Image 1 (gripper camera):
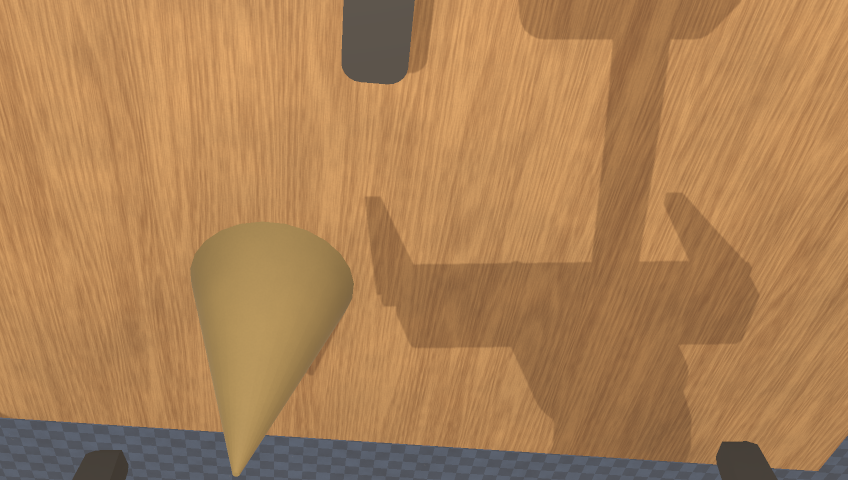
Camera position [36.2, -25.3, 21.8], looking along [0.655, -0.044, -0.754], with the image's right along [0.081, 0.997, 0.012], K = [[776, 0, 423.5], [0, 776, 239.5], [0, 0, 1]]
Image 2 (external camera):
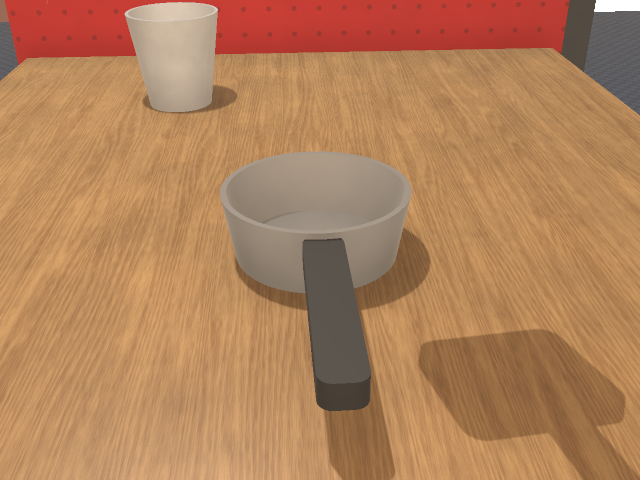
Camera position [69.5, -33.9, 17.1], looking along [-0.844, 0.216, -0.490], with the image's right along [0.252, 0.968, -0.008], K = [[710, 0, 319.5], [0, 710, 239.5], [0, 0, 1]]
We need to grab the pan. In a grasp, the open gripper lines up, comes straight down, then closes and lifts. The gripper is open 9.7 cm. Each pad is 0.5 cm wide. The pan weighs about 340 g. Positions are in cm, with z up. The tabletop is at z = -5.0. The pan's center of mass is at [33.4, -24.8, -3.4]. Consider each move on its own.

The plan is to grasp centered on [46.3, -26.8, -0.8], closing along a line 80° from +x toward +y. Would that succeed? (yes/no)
no

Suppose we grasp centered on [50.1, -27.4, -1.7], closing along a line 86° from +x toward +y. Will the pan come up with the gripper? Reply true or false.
false
